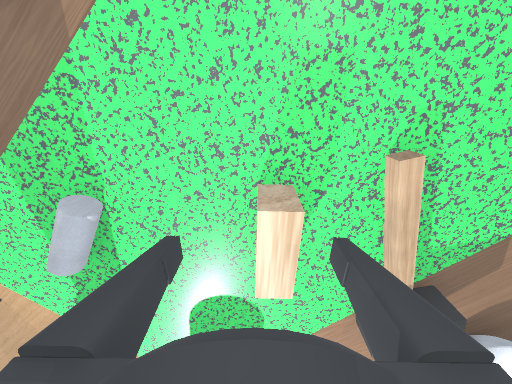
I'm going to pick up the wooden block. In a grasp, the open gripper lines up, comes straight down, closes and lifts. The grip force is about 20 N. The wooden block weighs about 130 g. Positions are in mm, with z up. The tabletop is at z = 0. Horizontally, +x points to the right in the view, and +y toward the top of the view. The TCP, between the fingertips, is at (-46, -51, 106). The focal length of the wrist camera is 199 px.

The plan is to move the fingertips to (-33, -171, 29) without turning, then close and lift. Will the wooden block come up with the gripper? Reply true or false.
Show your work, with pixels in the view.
Open fingertips: (231, 285) and (303, 286)
Their height above the table: 29 mm
Way in: clear.
Between the pads: nothing. They close 8 mm to the side of it.
Answer: false

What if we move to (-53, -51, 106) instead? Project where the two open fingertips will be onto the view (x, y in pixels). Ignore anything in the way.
(169, 246) and (318, 248)

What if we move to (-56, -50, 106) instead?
(163, 246) and (313, 247)

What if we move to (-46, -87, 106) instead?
(190, 293) and (322, 294)

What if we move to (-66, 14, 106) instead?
(111, 125) and (306, 126)
